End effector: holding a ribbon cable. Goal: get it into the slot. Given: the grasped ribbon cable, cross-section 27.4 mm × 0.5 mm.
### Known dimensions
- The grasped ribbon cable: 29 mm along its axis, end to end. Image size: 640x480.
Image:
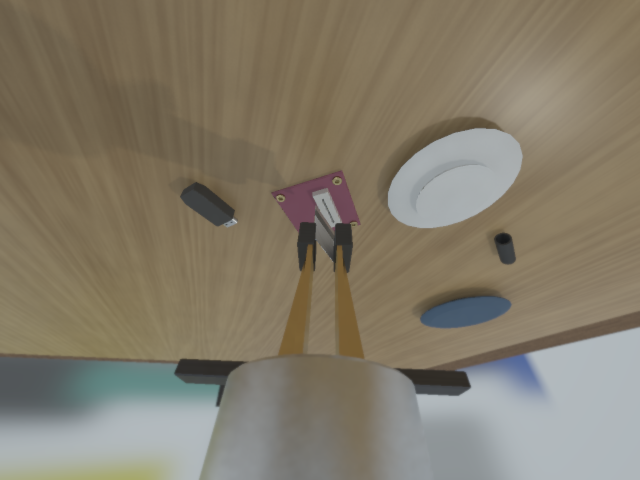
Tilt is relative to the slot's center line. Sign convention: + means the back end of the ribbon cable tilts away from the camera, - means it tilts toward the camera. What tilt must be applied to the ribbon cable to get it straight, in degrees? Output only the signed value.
+8
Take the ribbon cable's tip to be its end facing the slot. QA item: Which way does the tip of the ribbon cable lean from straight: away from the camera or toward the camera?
The tip leans 8° away from the camera.
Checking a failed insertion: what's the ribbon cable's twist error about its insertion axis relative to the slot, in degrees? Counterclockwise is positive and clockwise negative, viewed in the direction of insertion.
9°
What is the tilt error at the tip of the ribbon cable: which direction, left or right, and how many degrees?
Right, 3°
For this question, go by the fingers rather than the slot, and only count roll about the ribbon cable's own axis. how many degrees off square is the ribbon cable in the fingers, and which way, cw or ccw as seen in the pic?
29° ccw
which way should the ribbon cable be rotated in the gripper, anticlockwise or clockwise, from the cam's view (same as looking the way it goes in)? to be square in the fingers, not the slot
clockwise
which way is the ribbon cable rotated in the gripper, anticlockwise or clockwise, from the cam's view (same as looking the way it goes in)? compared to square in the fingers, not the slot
anticlockwise
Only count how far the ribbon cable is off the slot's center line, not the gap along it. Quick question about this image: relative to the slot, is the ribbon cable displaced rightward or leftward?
It's displaced leftward.
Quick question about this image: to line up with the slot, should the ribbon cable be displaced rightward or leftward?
It should be displaced rightward.
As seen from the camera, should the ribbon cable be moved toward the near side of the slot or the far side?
far
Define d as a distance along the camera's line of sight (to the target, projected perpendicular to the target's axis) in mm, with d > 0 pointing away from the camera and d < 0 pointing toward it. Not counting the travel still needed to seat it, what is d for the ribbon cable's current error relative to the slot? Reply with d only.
-15.8
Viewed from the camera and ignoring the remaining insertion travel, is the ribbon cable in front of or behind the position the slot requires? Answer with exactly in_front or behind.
in_front
